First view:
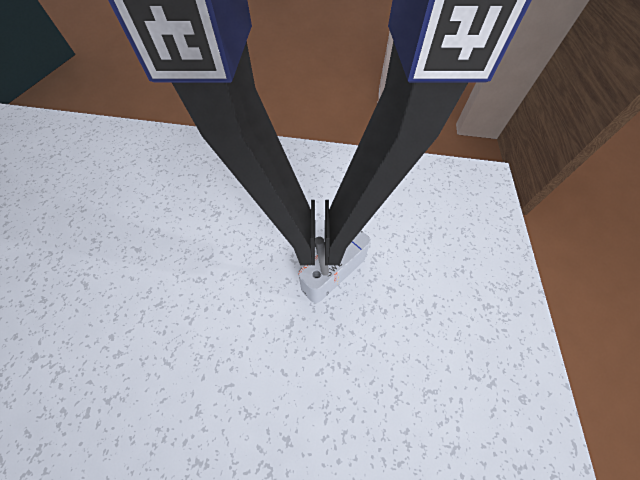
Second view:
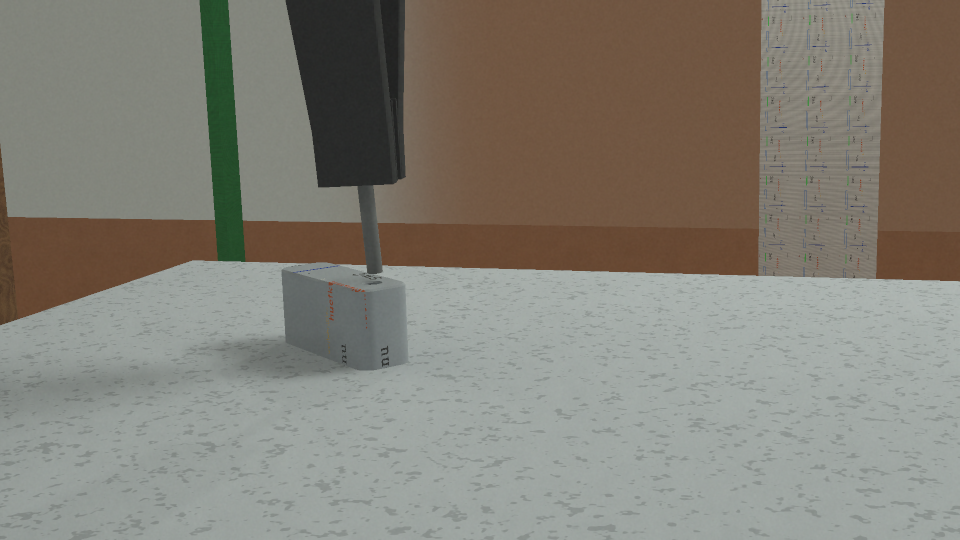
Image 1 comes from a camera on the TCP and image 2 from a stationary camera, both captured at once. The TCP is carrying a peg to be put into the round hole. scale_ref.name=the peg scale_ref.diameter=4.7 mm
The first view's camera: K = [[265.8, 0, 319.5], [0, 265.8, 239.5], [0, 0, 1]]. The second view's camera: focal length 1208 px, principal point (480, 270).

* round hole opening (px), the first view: (316, 274)
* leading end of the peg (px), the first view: (325, 272)
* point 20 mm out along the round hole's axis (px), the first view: (316, 258)
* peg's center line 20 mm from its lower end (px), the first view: (321, 254)
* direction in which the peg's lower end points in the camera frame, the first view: [0.10, 0.56, 0.82]
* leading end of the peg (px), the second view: (375, 271)
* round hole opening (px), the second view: (372, 282)
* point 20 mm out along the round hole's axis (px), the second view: (369, 215)
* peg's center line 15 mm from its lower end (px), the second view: (369, 223)
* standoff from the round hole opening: 2.3 mm
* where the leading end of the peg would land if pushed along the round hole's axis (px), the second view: (375, 279)
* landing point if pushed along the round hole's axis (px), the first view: (325, 273)
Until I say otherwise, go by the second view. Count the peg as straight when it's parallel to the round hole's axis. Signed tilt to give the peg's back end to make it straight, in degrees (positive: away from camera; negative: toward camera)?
+5°
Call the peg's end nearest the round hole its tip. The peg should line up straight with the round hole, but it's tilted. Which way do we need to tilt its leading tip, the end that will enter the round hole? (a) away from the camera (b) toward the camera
b
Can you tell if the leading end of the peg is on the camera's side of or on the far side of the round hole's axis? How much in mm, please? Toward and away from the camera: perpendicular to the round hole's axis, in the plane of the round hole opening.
5.0 mm to the far side
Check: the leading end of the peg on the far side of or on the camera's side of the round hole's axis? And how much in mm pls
5.0 mm to the far side
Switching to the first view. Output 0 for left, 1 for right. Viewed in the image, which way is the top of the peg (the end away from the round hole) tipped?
0
